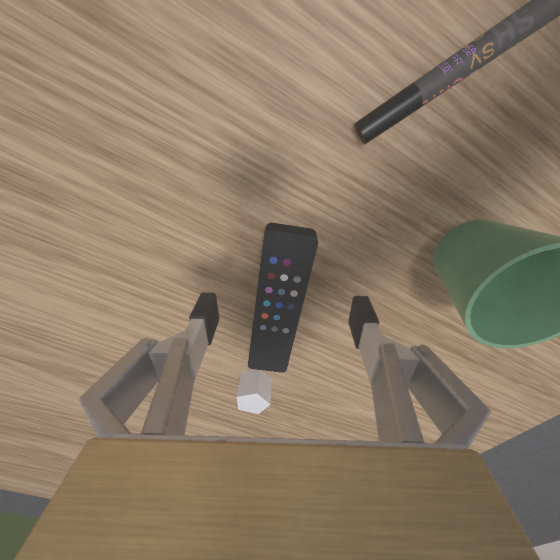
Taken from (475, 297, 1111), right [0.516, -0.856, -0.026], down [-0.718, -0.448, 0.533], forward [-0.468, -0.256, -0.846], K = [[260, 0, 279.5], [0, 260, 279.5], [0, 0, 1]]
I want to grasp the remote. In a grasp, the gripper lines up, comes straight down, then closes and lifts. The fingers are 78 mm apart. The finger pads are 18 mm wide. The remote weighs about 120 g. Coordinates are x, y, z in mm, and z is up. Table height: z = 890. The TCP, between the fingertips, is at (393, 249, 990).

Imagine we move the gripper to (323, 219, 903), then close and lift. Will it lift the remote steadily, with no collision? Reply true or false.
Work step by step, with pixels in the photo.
Open fingertips: (236, 312) and (312, 313)
Their height above the table: 13 mm
Way in: clear.
The fingers overlap it by 6 mm from their tips.
Width at the pads: 48 mm
Once gripped, the pads press on it about 5° from head-on.
Weight: about 120 g
Center of mass: (277, 308), 3 mm horizontally from the middle of where it's gripped
The pads can hold that.
Answer: true
